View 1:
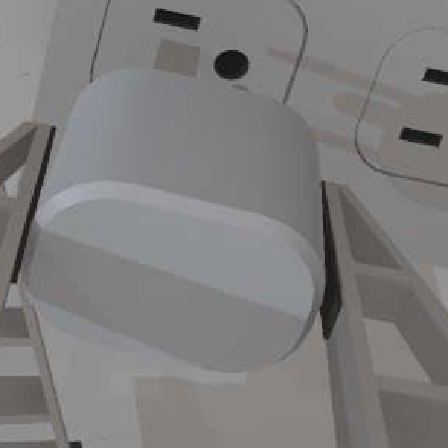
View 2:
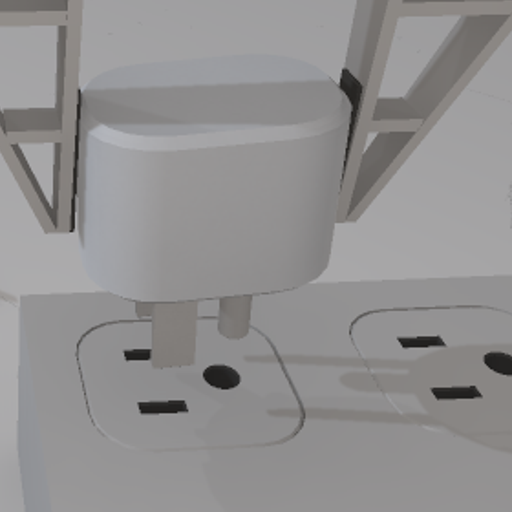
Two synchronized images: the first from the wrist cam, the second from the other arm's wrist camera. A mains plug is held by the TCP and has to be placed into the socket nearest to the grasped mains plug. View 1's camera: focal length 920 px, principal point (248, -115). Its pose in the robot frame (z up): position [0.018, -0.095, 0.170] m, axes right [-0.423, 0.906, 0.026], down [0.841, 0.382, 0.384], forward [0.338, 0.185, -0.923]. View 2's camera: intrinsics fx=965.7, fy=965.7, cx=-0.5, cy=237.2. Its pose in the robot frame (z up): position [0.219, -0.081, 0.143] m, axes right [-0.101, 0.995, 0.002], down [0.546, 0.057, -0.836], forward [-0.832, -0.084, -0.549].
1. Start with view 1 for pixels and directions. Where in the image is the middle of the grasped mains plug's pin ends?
(201, 86)

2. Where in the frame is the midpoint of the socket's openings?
(198, 57)

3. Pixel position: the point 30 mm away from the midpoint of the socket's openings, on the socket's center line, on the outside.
(192, 178)

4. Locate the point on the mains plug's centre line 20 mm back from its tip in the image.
(189, 168)

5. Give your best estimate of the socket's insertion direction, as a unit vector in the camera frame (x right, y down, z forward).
[-0.03, -0.38, 0.92]

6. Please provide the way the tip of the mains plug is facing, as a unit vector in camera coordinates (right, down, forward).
[0.04, -0.37, 0.93]

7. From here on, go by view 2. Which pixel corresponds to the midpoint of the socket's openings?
(185, 378)

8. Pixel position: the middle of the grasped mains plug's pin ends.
(196, 335)

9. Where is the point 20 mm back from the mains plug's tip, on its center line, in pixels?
(202, 229)

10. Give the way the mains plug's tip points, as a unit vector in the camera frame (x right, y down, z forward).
[0.07, 0.83, 0.55]

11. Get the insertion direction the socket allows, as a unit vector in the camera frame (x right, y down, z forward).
[0.00, 0.84, 0.55]

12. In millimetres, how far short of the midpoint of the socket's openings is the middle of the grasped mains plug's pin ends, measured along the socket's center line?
9 mm

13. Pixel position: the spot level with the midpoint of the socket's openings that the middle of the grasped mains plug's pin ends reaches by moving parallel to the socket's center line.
(190, 376)

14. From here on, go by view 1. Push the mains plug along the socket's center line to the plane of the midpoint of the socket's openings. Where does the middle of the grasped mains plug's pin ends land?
(202, 56)

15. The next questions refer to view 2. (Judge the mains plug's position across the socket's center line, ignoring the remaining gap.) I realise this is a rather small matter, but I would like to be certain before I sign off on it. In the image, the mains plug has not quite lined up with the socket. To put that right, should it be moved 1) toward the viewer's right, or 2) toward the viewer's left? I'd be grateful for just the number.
2

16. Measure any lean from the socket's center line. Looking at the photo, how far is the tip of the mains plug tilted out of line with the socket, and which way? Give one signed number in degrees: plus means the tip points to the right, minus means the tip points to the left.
4°

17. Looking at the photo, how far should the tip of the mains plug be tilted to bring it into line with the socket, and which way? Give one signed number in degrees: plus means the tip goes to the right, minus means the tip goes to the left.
-4°

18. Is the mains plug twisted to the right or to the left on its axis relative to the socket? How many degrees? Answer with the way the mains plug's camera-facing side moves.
0°

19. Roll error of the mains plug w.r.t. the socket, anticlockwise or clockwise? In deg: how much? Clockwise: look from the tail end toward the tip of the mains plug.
0°

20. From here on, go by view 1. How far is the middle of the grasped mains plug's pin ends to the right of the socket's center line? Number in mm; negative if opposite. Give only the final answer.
+1

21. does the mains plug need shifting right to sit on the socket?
no
